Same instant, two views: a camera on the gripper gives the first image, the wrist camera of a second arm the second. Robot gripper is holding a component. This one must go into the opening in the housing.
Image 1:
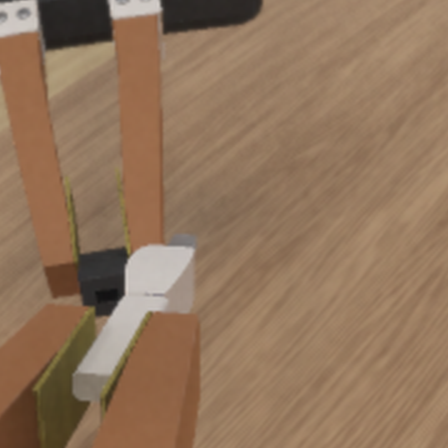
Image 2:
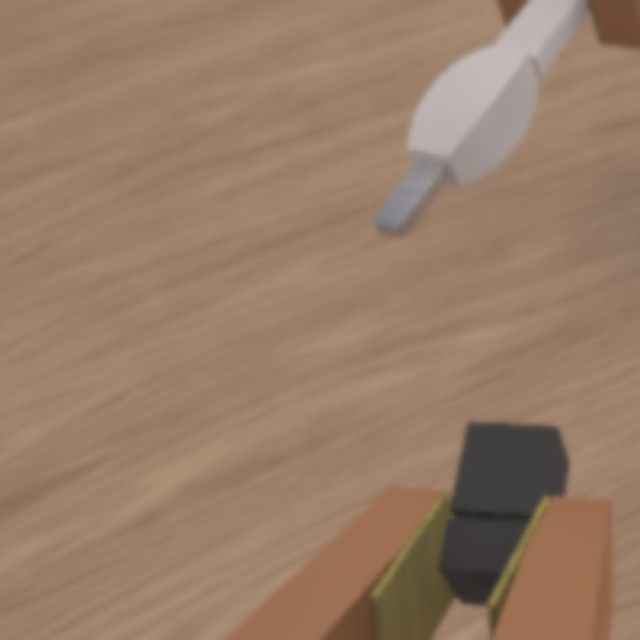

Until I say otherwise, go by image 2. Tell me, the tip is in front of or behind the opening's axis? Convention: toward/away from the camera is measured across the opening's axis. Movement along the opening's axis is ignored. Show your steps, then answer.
Image 2: tip at (387, 231), opening at (520, 440)
Image 1: tip at (186, 238), opening at (107, 296)
Let g be the gap along the axis, d the offset away from image 2's camera, and s the offset to the right in image 2
s ≈ -27.9 mm
In image 2 it looks 28.5 mm out along the axis: 0.89 g - 0.46 d - 0.04 s = 28.5
In image 1 it looks -12.7 mm out along the axis: 0.33 g + 0.85 d + 0.41 s = -12.7
Solving: g = 25.0 mm, d = -11.2 mm
Answer: In front
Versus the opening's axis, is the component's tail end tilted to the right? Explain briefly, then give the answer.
Tip at (387, 231)
50 mm back along its center line: (539, 33)
If it were straight, that would be at (455, 15)
The difference has a component of 85.5 px to the right
At about 5.57 px/mm, that's 85.5 / 5.57 = 15.4 mm
Its tail end leans asin(15.4 / 50) = 18° that way, so its tip points to the left
Answer: Yes
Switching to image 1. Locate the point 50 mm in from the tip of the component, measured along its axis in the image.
(135, 326)
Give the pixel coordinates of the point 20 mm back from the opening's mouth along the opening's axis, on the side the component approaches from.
(109, 321)
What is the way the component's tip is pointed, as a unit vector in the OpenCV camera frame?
[0.11, -0.46, 0.88]
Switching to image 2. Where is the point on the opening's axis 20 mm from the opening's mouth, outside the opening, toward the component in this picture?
(540, 334)
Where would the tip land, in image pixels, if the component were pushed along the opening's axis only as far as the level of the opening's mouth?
(349, 367)
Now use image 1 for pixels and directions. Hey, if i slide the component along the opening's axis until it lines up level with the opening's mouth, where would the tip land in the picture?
(177, 213)
